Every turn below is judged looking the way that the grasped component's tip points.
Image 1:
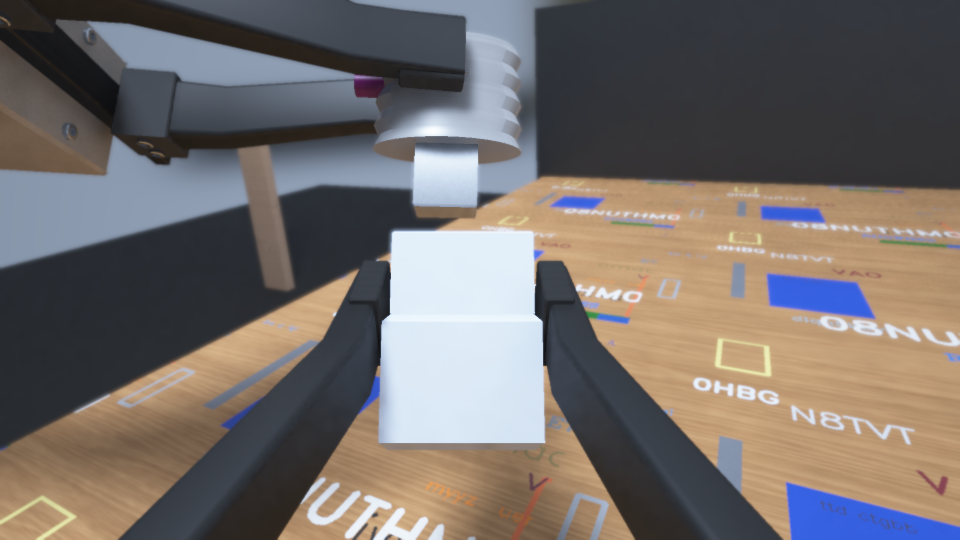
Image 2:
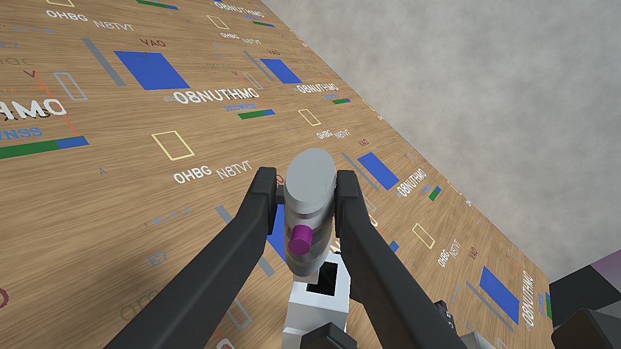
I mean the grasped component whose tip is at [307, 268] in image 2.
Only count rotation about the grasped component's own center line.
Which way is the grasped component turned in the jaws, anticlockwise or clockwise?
Clockwise

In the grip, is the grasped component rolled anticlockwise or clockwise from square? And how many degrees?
Clockwise, 5.7°
